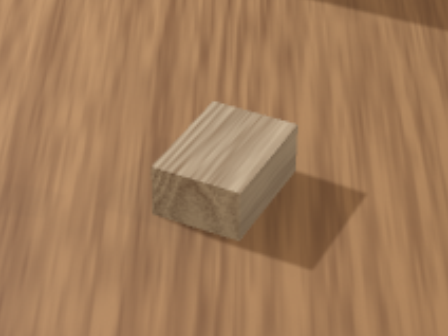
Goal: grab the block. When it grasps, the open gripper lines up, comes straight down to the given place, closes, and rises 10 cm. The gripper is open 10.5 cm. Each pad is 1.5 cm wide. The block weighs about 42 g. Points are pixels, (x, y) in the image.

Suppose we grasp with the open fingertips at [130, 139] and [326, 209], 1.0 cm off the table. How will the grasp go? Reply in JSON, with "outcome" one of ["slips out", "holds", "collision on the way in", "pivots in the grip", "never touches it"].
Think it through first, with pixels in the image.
Way in: clear.
The fingers overlap it by 1.6 cm from their tips.
Width at the pads: 4.4 cm
Once gripped, the pads press on it about 5° from head-on.
Weight: about 42 g
Center of mass: [225, 168], 0.1 cm horizontally from the middle of where it's gripped
The pads can hold that.
Answer: {"outcome": "holds"}
